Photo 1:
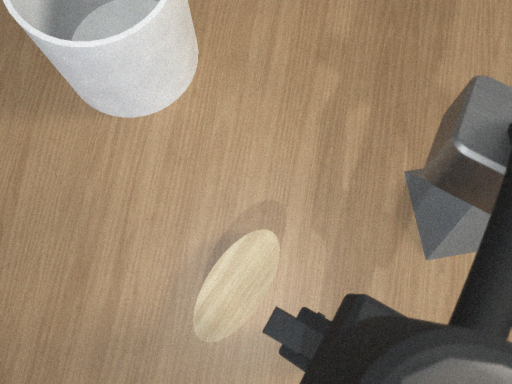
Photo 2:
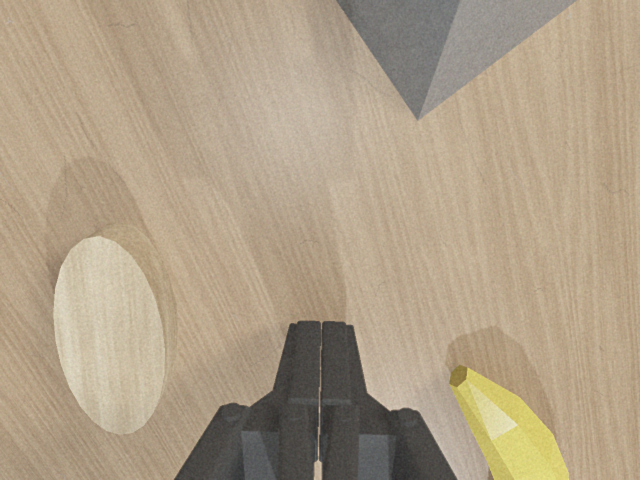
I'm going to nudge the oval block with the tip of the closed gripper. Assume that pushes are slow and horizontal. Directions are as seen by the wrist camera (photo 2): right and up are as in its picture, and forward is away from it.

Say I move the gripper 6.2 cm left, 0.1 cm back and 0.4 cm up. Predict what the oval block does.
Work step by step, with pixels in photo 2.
The push goes from (320, 348) to (138, 335).
In photo 2, it goes mostly left.
The center of mass is at (119, 333).
The push's line passes through the center of mass.
Pushing left, through the center of mass, slides it with almost no turn.
Answer: It slides along with almost no turn.

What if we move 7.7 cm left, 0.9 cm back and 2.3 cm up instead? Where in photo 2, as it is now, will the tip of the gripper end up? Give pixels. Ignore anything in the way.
(80, 282)
